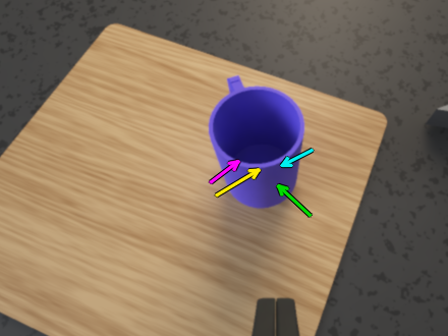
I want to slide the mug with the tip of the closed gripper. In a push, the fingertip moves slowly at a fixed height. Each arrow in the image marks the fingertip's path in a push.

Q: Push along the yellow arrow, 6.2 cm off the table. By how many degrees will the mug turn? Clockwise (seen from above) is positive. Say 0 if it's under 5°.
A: -20
